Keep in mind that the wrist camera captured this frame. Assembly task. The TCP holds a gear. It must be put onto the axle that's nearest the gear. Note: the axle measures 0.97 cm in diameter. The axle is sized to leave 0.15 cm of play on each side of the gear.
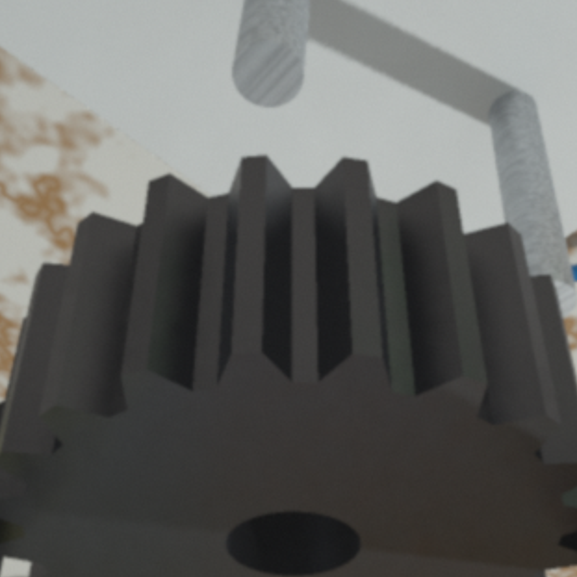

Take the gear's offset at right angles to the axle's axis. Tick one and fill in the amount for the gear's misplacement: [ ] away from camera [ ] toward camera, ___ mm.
Away from camera, 6 mm

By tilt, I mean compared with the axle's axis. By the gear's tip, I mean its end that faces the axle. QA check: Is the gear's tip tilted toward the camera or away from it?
The tip is tilted 3° toward the camera.

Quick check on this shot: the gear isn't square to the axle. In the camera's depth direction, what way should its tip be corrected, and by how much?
Away from the camera, 3°

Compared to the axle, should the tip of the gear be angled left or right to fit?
Right.

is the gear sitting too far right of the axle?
yes
